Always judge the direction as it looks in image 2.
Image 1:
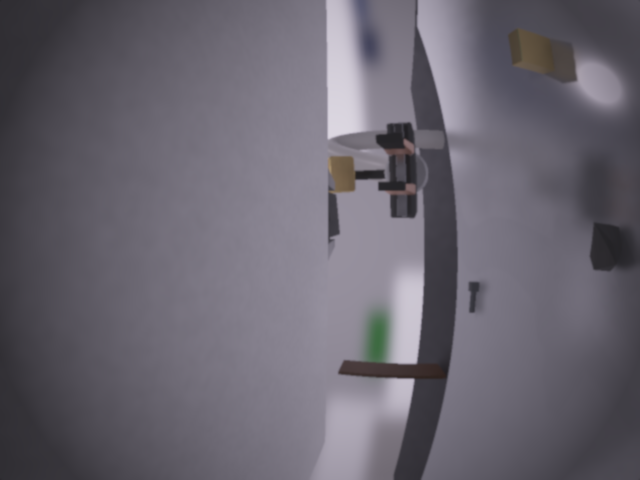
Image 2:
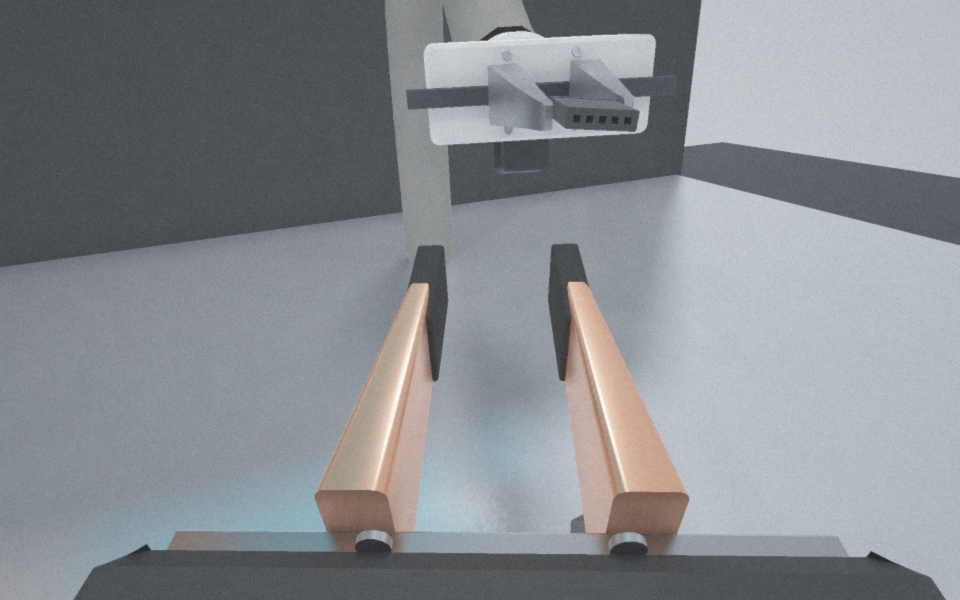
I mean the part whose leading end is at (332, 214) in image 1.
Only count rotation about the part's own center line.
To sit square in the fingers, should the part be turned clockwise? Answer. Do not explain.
no
